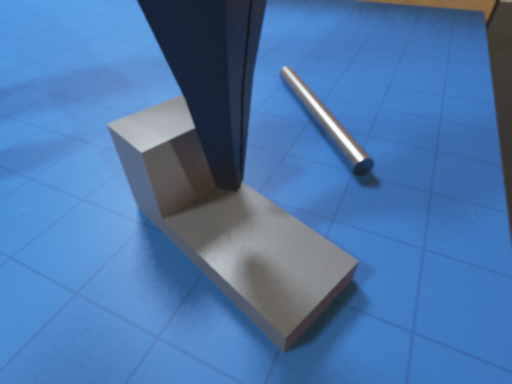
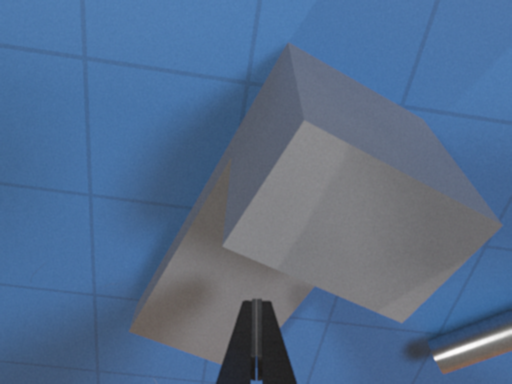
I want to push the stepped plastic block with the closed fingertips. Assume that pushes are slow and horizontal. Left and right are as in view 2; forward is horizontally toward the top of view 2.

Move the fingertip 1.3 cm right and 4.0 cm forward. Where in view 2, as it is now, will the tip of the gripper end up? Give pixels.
[303, 208]

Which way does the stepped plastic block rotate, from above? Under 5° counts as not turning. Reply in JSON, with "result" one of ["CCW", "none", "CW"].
{"result": "none"}
